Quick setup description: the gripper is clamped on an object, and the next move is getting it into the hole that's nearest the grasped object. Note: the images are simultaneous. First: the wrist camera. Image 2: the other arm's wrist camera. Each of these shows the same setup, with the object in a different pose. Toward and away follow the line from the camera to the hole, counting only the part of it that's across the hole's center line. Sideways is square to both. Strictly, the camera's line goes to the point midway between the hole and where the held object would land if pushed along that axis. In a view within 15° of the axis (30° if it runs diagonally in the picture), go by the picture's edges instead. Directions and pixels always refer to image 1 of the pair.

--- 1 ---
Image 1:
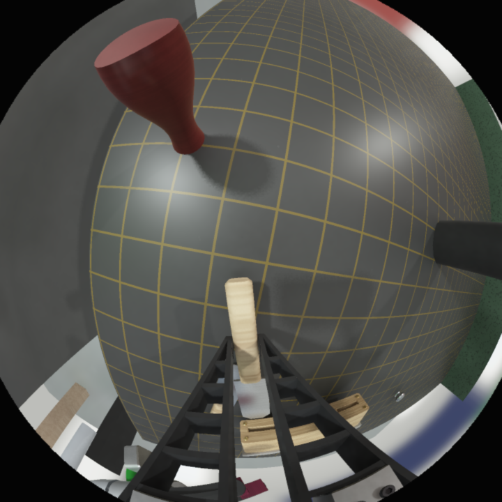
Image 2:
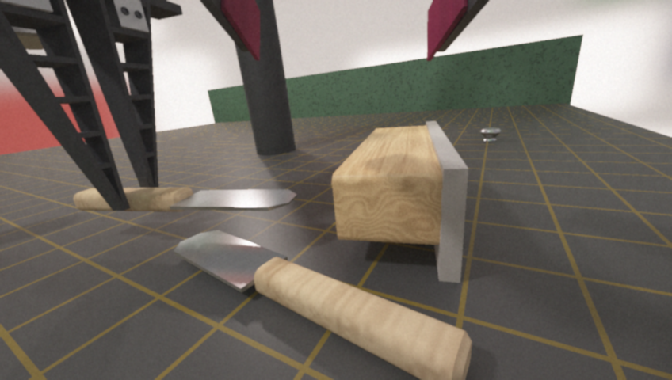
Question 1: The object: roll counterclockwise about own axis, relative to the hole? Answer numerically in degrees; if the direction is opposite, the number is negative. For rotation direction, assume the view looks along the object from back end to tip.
0

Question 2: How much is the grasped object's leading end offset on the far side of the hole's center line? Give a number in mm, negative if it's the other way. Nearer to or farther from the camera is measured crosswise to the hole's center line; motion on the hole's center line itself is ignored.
0.5

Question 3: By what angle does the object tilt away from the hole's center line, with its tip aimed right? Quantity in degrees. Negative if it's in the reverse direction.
2

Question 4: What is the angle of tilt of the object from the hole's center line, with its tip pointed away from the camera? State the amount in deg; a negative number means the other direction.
0
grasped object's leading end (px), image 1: (256, 417)
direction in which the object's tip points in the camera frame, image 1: [0.09, 0.99, 0.12]

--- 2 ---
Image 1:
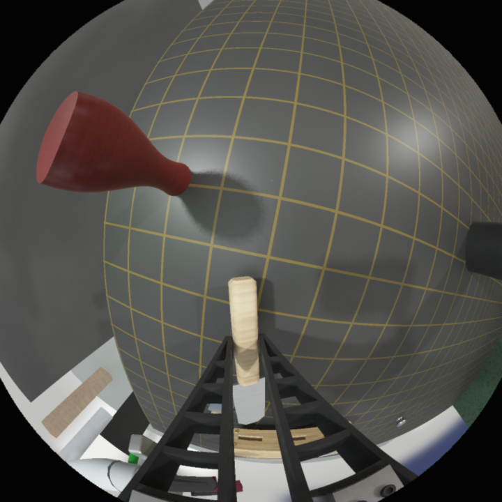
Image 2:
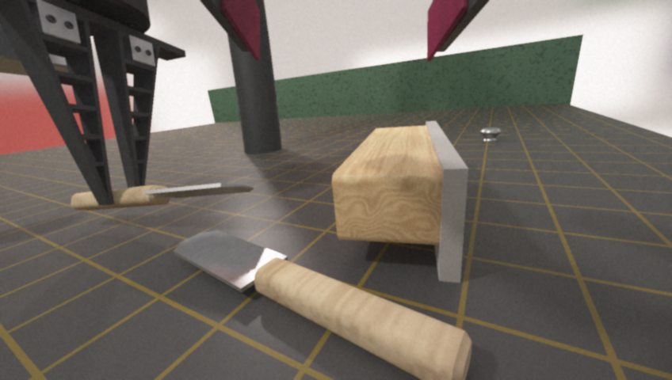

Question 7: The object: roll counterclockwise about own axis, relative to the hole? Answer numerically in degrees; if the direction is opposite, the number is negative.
27

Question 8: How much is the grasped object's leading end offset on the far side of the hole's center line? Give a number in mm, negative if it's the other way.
-4.1

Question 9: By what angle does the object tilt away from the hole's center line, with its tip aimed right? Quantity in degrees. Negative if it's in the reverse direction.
-1

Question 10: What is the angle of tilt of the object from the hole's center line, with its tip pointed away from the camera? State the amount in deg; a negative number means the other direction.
-5
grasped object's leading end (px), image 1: (251, 422)
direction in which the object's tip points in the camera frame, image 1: [0.04, 1.00, 0.07]

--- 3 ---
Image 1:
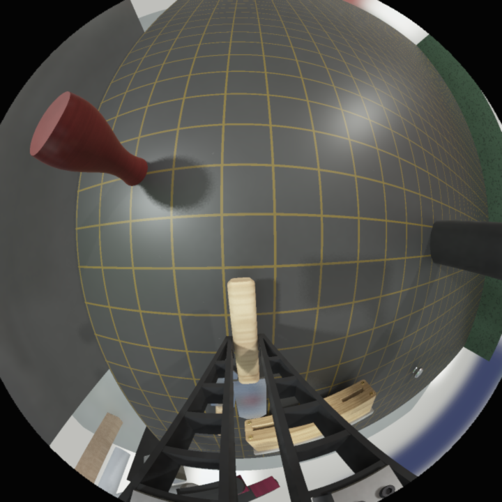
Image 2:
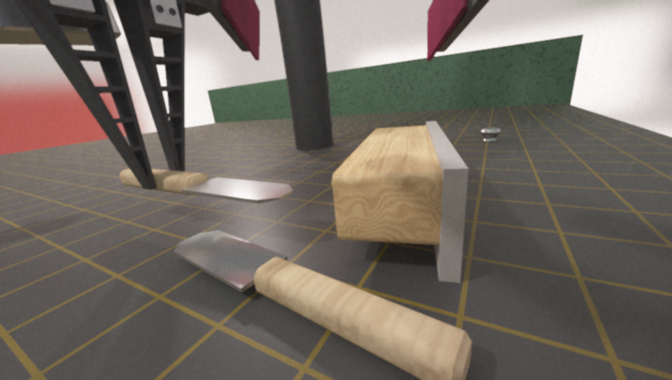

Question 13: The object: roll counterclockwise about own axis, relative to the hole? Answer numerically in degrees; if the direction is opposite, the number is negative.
1

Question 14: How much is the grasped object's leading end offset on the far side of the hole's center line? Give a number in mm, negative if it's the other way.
-0.5

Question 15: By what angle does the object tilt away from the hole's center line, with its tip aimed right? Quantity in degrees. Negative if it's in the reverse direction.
-11

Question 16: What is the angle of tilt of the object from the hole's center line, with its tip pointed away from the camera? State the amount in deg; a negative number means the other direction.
5
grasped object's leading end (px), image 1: (253, 418)
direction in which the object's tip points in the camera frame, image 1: [0.05, 0.99, 0.12]

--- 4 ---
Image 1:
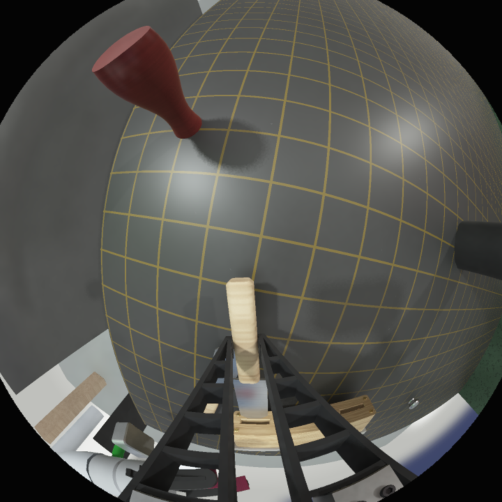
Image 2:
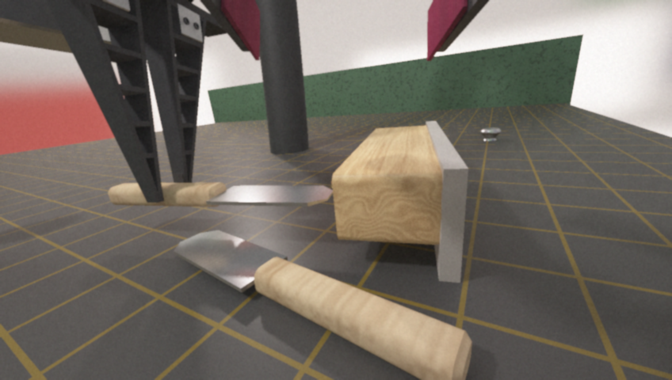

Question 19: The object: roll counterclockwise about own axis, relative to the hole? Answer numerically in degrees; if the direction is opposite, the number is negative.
0

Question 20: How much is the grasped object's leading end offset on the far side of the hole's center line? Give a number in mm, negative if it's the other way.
0.0

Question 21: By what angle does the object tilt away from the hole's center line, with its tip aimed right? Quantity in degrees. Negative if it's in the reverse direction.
0

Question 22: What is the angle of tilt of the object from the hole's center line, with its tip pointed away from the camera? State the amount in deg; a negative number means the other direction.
0
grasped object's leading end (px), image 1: (254, 418)
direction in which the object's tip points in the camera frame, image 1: [0.07, 0.99, 0.12]

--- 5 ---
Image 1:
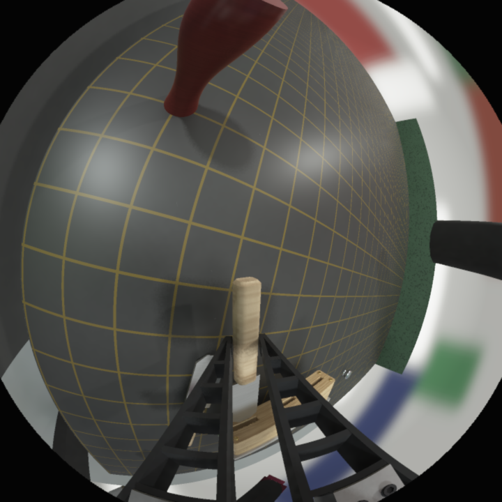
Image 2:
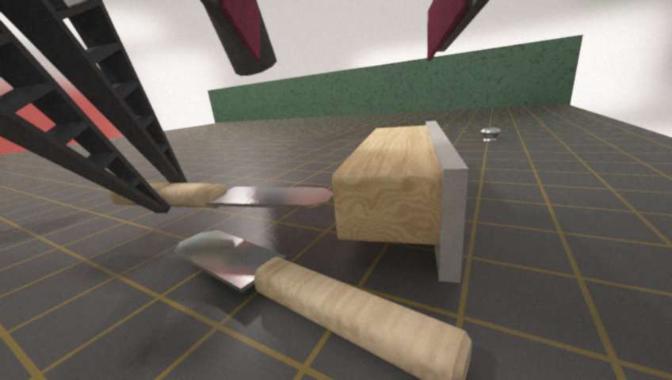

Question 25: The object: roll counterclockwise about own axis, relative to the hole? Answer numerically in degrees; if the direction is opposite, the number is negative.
0

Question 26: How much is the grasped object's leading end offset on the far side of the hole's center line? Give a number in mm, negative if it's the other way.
0.6

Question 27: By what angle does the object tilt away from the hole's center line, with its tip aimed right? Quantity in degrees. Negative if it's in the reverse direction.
0

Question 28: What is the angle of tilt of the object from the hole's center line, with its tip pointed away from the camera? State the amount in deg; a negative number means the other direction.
0
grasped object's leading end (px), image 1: (244, 419)
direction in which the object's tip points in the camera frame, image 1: [-0.03, 0.99, 0.10]
